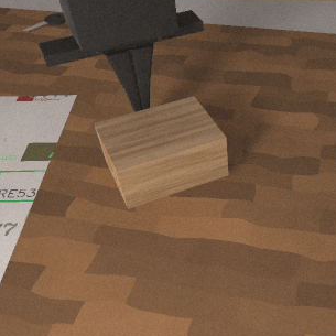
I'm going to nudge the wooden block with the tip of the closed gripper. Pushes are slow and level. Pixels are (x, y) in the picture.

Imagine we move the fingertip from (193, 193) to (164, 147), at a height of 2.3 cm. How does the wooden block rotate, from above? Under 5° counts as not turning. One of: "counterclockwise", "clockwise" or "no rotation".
no rotation

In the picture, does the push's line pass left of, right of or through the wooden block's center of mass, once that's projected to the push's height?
Through it

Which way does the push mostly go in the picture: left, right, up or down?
up
